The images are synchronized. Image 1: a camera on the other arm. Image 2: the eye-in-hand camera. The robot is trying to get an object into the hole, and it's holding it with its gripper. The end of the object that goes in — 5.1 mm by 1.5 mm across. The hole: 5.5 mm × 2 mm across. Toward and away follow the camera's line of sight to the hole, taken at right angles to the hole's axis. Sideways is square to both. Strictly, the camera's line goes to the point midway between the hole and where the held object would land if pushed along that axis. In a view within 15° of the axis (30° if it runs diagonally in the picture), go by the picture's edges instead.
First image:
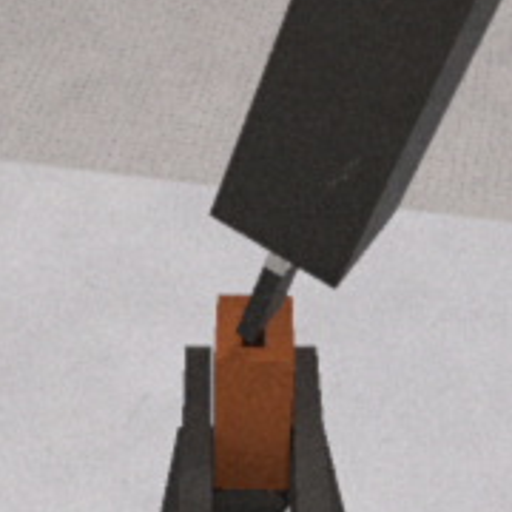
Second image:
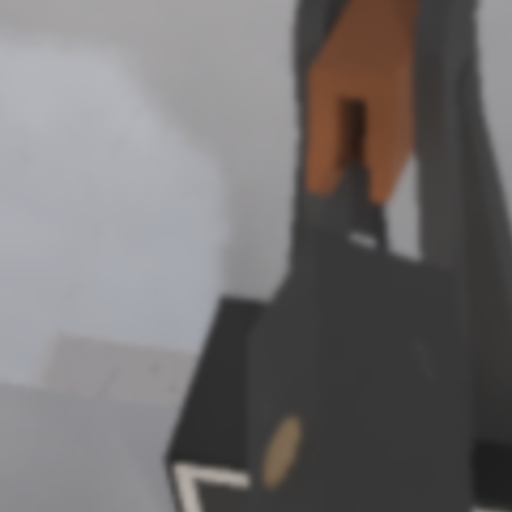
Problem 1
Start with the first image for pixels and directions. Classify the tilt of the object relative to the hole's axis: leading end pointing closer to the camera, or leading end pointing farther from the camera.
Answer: farther

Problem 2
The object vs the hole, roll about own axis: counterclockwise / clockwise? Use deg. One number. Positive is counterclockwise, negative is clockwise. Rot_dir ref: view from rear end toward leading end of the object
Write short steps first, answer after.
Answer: Across its leading end, its midline runs from [248, 316] to [266, 326]
Matched to the hole, that would run from [247, 318] to [267, 323]
So it's rolled about 25° clockwise
=> -25

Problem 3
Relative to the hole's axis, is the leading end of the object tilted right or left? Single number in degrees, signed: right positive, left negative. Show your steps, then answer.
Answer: Leading end at [257, 321]
20 mm back along its center line: [345, 121]
If it were straight, that would be at [265, 76]
The difference has a component of 80.1 px right
At about 14.7 px/mm, that's 80.1 / 14.7 = 5.4 mm
Its rear end leans asin(5.4 / 20) = 16° that way, so its leading end points left
=> -16

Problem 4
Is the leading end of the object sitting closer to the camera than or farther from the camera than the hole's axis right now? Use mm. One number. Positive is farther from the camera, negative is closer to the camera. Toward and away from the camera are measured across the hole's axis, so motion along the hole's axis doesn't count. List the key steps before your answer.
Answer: The first image: leading end at [257, 321], hole at [254, 326]
The second image: leading end at [344, 188], hole at [351, 136]
Let g be the gap along the axis, d the offset away from the first image's camera, and s the offset to the right in the first image
s ≈ 0.2 mm
In the first image it looks 0.4 mm out along the axis: 0.84 g + 0.54 d = 0.4
In the second image it looks 3.3 mm out along the axis: 0.52 g - 0.8 d - 0.32 s = 3.3
Solving: g = 2.2 mm, d = -2.7 mm
=> -2.7
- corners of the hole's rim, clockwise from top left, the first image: [242, 307], [267, 308], [266, 346], [241, 345]
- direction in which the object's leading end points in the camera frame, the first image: [-0.27, 0.66, 0.70]
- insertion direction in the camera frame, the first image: [-0.01, 0.84, 0.55]
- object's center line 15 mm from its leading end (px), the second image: [351, 344]
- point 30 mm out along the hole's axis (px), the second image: [232, 370]
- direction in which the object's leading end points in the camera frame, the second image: [-0.02, -0.82, 0.57]
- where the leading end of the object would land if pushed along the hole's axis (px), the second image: [352, 172]
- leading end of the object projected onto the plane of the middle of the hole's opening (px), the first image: [256, 346]

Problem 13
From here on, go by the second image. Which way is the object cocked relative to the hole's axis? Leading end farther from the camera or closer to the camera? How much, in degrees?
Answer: 6 deg closer

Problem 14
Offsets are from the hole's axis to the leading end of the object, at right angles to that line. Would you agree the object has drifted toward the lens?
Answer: No

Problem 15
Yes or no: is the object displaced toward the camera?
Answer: No
